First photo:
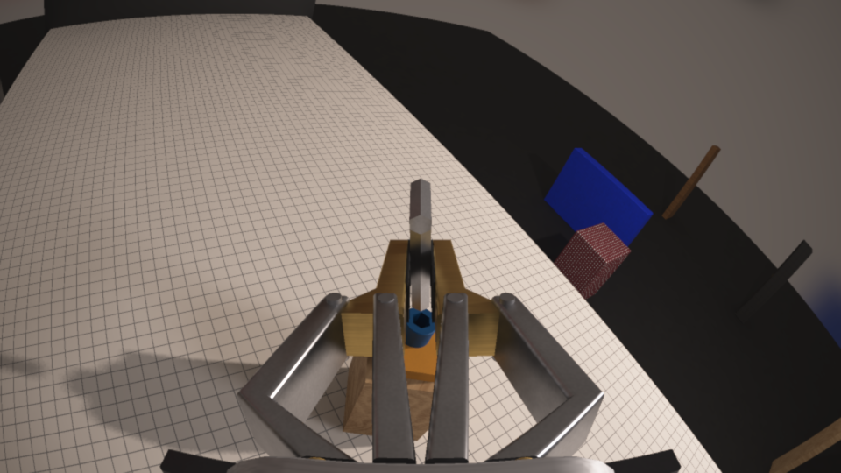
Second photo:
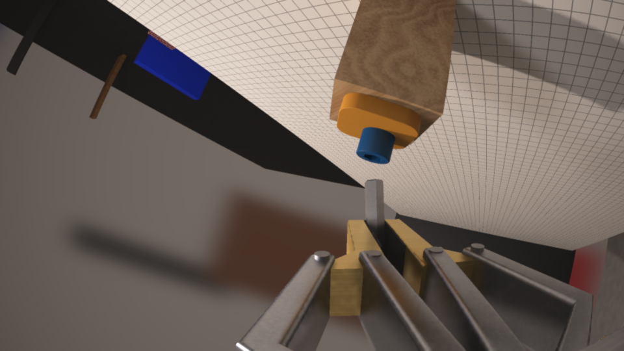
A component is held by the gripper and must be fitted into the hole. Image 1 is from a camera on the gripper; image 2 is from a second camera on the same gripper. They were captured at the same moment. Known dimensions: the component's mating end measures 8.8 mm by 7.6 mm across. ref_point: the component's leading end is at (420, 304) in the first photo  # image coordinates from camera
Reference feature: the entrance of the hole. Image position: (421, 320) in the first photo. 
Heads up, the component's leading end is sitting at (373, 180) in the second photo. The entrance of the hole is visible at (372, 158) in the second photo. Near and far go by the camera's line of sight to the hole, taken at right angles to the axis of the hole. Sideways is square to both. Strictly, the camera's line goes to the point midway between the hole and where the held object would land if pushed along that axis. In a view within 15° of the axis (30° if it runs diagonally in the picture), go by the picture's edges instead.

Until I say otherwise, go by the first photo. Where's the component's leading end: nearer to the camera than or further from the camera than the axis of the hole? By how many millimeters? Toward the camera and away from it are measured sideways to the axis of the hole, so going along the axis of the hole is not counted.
Further, 0.1 mm
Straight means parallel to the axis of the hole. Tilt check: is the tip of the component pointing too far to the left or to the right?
right
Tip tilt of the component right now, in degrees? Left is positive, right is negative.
-16°
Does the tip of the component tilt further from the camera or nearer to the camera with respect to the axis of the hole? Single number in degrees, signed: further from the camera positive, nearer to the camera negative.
7
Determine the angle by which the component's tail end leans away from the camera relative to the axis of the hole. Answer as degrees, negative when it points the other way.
-7
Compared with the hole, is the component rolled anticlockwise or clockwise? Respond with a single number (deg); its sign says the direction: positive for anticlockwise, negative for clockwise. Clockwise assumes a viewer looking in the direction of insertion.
0
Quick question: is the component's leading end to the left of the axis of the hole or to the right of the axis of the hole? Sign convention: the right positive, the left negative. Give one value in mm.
-3.7
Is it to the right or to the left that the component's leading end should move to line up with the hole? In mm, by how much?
Right, 3.7 mm
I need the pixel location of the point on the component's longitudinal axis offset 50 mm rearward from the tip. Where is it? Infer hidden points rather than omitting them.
(420, 214)
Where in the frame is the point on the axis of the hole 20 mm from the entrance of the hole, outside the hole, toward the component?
(436, 293)
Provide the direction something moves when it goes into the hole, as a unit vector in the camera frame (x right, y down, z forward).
[-0.30, 0.71, 0.64]
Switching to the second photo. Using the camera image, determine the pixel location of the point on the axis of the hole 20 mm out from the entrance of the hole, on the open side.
(360, 200)
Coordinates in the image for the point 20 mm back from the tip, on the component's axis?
(375, 225)
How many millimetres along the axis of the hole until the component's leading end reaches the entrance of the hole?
9.4 mm
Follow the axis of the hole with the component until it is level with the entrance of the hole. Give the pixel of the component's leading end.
(379, 161)
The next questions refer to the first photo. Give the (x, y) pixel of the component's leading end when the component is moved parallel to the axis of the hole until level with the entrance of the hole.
(414, 316)
